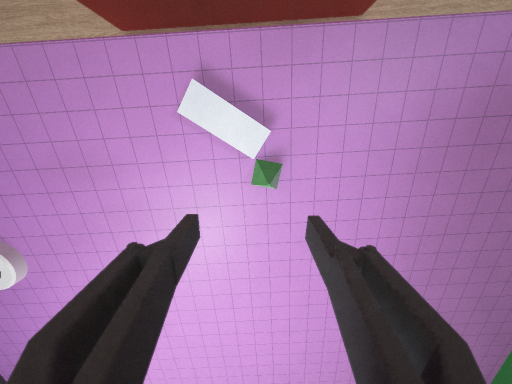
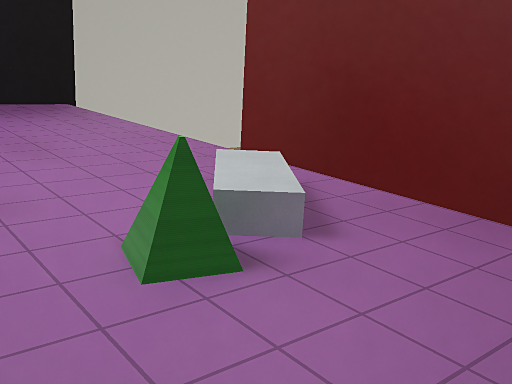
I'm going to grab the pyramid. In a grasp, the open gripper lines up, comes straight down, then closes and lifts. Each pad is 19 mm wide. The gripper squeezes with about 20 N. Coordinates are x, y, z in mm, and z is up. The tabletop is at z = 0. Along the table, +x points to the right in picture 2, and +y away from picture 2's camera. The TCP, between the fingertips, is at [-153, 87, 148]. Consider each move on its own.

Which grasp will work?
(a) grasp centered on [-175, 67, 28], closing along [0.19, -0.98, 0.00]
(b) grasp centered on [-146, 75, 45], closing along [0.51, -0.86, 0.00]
(b)
